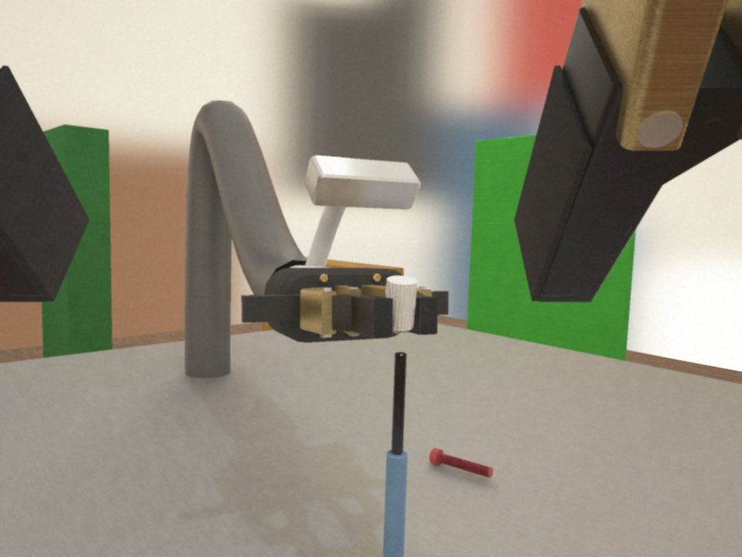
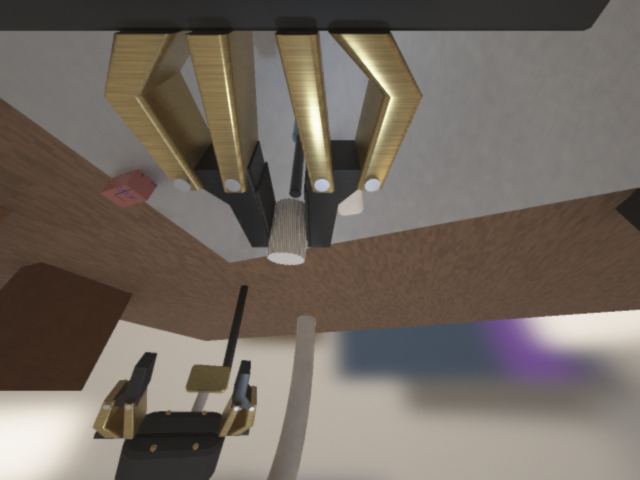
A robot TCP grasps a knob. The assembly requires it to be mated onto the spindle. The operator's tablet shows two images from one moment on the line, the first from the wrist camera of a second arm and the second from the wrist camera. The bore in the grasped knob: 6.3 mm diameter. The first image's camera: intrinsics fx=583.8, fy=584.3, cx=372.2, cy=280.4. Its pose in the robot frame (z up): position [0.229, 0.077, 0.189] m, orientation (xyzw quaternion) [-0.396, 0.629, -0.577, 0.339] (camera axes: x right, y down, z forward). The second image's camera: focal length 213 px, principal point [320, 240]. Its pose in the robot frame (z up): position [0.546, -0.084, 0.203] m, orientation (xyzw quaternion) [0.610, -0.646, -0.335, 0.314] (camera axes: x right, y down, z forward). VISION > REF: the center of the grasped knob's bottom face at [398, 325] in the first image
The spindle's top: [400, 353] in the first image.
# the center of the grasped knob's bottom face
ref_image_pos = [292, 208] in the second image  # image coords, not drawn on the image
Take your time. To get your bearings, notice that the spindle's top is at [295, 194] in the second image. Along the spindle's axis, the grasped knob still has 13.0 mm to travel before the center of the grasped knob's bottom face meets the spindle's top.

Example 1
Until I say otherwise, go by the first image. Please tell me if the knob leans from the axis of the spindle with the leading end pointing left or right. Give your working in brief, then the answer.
Leading end at [398, 325]
20 mm back along its center line: [401, 287]
If it were straight, that would be at [399, 286]
The difference has a component of 1.7 px right
At about 2.03 px/mm, that's 1.7 / 2.03 = 0.8 mm
Its rear end leans asin(0.8 / 20) = 2° that way, so its leading end points left
Answer: left
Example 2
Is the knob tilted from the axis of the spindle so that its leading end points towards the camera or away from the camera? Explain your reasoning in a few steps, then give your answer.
If it were straight, the knob would be seen about 80° from end-on
It's seen about 69° from end-on
Its rear end leans 80 - 69 = 11° towards the camera, so its leading end points away from the camera
Answer: away
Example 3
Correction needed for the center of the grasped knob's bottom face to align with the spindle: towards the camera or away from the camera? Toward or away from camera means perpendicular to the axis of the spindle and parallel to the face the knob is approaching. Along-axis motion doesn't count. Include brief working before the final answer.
The first image: leading end at [398, 325], spindle at [400, 353]
The second image: leading end at [292, 208], spindle at [295, 194]
Let g be the gap along the axis, d the offset away from the first image's camera, and s the offset to the right in the first image
s ≈ -1.7 mm
In the first image it looks 13.5 mm out along the axis: 0.97 g + 0.22 d = 13.5
In the second image it looks 6.1 mm out along the axis: 0.68 g - 0.7 d + 0.22 s = 6.1
Solving: g = 13.1 mm, d = 3.5 mm
Answer: towards
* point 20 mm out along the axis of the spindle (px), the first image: [402, 313]
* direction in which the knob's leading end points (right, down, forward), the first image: [-0.06, 0.95, 0.29]
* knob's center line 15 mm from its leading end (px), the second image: [288, 238]
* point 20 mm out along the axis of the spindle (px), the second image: [292, 225]
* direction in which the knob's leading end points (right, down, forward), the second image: [0.05, -0.91, 0.41]
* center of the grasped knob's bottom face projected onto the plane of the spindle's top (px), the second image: [294, 188]
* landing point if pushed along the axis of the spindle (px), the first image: [397, 351]
